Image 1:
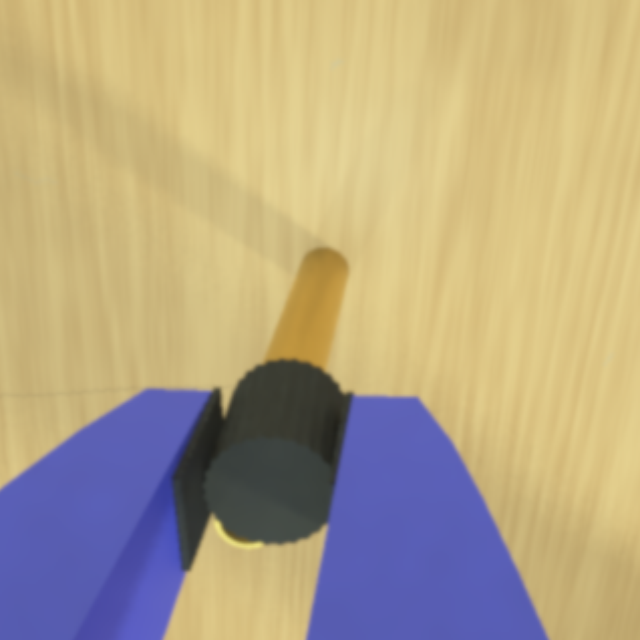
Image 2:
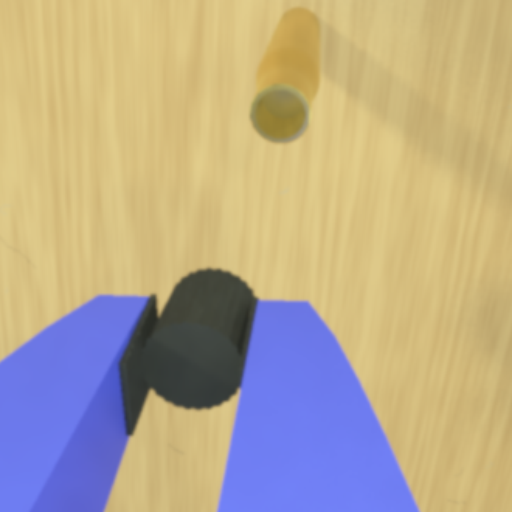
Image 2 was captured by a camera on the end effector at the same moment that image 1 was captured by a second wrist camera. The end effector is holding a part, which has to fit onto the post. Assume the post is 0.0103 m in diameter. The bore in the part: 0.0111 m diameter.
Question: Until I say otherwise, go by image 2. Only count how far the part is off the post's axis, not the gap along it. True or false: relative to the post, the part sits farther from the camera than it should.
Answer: True

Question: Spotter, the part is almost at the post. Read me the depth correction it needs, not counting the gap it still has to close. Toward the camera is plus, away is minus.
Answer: +31.2 mm

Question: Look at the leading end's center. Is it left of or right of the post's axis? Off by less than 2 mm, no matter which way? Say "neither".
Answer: Left
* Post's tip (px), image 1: [246, 523]
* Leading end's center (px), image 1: [289, 408]
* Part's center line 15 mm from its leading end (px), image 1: [273, 483]
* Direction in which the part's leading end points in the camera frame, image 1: [-0.02, -0.43, 0.90]
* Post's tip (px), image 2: [280, 114]
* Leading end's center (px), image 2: [214, 308]
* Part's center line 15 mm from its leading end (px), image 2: [194, 360]
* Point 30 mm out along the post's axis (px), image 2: [266, 177]
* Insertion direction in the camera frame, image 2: [0.01, -0.40, 0.92]
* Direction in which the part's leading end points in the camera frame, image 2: [0.05, -0.38, 0.92]
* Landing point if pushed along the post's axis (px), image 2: [225, 270]
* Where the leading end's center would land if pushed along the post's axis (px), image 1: [304, 359]

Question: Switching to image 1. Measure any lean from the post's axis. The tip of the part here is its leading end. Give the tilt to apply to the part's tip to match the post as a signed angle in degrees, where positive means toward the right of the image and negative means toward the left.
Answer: +3°

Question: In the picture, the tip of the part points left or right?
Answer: left
